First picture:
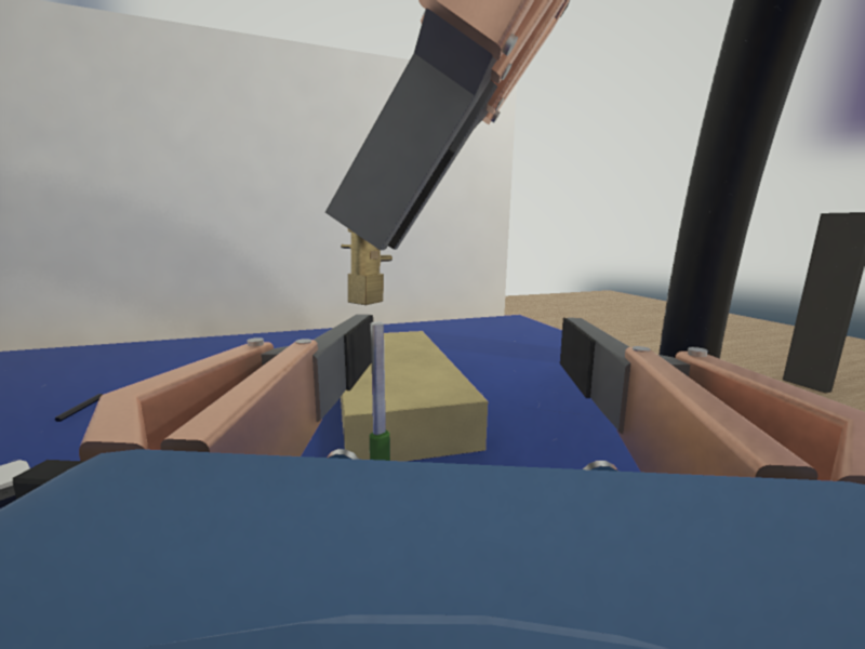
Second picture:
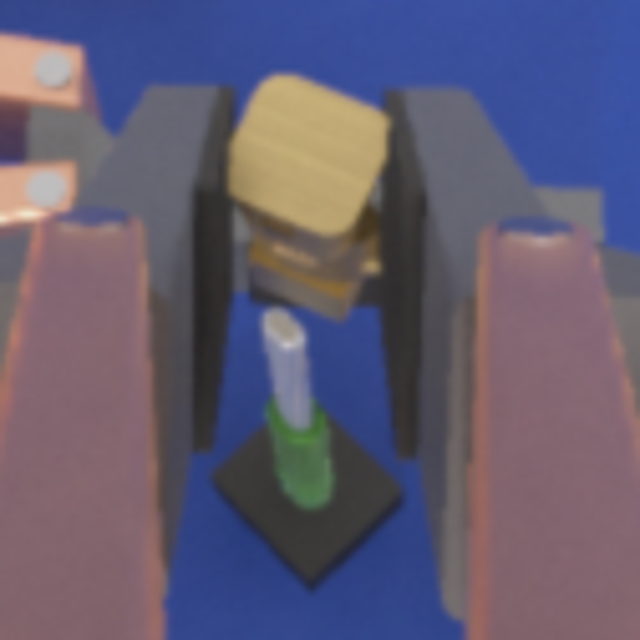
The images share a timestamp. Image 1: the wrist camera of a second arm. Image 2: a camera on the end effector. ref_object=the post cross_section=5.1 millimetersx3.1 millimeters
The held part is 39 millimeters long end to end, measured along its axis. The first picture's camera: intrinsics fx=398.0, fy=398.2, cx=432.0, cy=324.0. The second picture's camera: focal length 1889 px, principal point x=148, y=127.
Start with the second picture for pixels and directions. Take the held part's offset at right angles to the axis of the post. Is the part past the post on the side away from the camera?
Yes
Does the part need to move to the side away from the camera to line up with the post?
No
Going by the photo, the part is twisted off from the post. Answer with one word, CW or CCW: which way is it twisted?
CCW
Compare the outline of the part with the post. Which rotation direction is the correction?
Clockwise
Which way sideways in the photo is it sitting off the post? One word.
right
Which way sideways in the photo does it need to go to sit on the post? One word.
left
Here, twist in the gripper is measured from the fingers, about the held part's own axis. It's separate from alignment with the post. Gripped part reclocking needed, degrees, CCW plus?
+24°
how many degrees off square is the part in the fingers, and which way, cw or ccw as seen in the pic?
24° cw
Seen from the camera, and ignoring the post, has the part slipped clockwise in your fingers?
Yes
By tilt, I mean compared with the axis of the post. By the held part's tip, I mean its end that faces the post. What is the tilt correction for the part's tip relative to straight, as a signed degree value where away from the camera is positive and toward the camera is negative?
-2°
